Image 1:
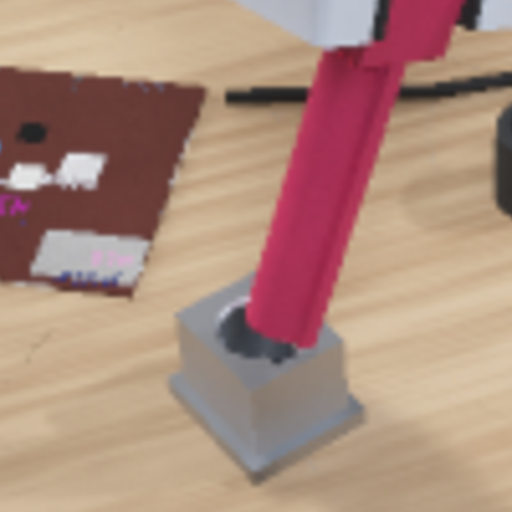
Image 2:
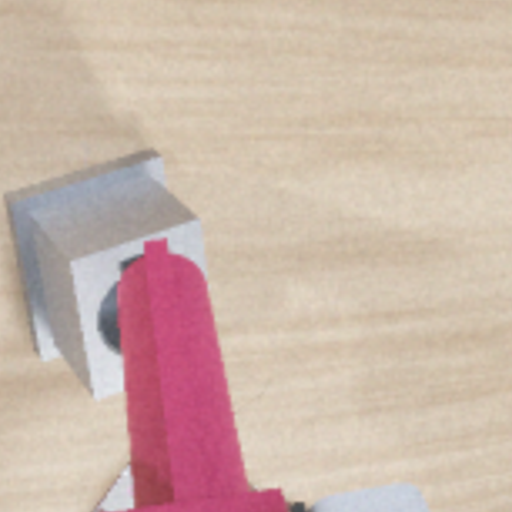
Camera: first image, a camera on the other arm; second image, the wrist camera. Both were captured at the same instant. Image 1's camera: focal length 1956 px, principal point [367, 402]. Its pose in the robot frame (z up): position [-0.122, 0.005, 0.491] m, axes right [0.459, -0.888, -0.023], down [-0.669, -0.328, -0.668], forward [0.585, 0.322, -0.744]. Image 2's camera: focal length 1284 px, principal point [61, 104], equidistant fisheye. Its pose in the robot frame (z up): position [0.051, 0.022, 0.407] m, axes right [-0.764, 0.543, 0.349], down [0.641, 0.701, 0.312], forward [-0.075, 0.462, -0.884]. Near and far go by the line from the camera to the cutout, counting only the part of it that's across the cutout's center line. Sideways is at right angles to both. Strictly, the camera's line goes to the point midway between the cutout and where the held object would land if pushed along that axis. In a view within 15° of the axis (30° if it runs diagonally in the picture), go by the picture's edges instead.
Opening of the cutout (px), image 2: [147, 311]
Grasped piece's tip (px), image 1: [279, 321]
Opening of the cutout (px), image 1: [259, 326]
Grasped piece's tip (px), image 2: [162, 291]
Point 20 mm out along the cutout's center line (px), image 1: [249, 227]
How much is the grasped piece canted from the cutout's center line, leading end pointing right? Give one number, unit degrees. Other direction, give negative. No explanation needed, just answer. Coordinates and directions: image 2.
17
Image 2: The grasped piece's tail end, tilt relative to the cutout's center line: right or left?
Left
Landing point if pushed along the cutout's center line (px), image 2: [141, 269]
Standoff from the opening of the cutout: 6.0 mm
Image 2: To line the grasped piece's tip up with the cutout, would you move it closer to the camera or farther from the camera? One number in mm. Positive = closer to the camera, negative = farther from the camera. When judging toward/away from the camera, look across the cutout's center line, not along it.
-5.2
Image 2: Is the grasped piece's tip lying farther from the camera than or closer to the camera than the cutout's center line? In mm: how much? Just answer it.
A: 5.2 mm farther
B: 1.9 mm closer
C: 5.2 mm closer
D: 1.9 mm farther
C
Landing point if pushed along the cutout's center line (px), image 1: [281, 349]
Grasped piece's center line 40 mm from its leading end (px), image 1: [354, 81]
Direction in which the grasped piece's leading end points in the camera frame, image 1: [-0.27, 0.77, 0.58]
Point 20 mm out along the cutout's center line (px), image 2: [221, 393]
